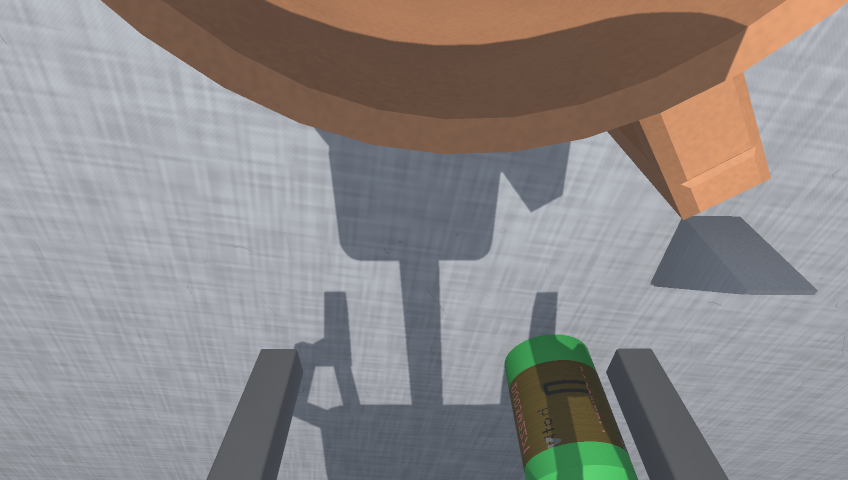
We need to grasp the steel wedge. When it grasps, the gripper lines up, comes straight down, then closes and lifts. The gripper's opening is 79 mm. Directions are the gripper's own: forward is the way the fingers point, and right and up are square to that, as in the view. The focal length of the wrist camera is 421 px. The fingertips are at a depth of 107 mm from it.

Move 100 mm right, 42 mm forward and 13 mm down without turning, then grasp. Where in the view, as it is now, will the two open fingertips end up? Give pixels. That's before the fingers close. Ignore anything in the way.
(616, 283) and (836, 283)

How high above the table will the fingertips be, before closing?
26 mm

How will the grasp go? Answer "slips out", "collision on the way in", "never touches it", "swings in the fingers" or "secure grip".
secure grip

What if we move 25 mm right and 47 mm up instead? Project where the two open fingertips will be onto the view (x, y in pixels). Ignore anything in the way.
(390, 206) and (812, 208)

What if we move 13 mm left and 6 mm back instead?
(240, 382) and (566, 381)
